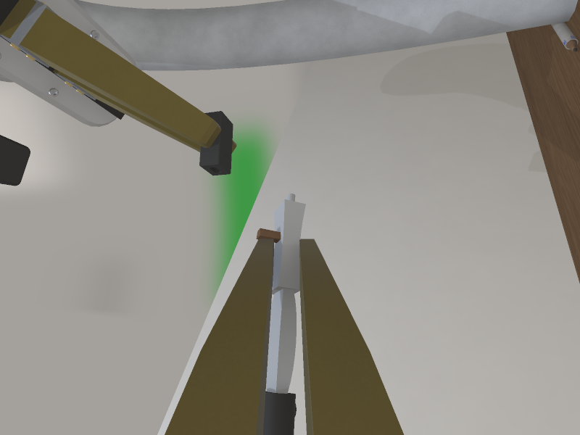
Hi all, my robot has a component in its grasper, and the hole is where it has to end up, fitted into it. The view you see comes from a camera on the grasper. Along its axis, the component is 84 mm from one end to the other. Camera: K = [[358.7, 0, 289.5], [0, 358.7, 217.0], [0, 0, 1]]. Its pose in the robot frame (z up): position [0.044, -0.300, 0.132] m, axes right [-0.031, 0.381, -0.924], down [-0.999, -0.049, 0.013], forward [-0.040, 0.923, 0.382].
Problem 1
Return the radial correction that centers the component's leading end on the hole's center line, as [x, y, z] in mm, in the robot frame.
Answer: [0.4, -9.6, 30.5]
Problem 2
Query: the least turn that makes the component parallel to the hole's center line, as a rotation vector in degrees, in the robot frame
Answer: [0, 1, -11]
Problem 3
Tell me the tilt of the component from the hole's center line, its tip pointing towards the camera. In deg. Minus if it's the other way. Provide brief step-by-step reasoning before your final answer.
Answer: If it were straight, the component would be seen about 73° from end-on
It's seen about 62° from end-on
Its rear end leans 73 - 62 = 11° nearer to the camera, so its tip points further from the camera
Answer: -11
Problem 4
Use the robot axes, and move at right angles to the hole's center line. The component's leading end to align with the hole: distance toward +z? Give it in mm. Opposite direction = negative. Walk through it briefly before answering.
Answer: Move to the right ≈ -31.3 mm, along [-0.07, 0.48, -0.88]
Move further from the camera ≈ 6.4 mm, along [-0.26, 0.84, 0.48]
z: -31.3 × -0.88 + 6.4 × 0.48 = 30.6 mm
Answer: 30.6
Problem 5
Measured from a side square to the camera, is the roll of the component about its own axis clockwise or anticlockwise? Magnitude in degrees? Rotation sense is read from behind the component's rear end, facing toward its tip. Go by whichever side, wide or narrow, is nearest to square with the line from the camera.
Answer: Unclear from this view: somewhere between 34° clockwise and 3° clockwise. A closer look or another angle would help.
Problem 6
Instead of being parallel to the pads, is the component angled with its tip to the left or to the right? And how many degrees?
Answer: right, 3°
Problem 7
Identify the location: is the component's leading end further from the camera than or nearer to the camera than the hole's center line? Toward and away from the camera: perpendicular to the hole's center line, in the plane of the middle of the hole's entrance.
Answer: nearer
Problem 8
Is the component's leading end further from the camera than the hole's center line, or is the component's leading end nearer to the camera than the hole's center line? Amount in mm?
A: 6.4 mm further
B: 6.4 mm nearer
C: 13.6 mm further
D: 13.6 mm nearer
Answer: B
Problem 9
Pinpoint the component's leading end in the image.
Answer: (290, 196)
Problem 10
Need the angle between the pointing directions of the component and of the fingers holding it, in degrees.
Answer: 42°
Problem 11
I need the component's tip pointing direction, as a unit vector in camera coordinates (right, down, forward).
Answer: [0.06, -0.91, 0.41]
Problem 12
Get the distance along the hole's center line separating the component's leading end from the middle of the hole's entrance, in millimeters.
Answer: 12.4 mm
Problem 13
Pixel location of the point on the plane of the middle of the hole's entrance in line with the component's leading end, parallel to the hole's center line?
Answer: (290, 168)
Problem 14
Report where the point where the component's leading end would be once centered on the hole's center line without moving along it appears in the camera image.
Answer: (213, 198)
